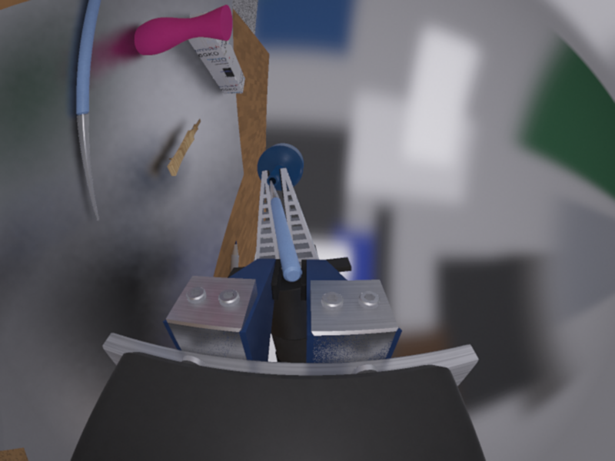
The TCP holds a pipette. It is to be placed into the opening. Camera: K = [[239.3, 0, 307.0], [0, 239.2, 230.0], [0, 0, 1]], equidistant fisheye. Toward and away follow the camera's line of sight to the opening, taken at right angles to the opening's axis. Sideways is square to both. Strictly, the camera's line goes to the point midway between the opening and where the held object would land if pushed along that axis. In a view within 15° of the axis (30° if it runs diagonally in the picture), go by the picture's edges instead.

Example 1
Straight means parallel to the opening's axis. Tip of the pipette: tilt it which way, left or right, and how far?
10° to the right
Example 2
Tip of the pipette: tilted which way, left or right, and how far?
10° to the left
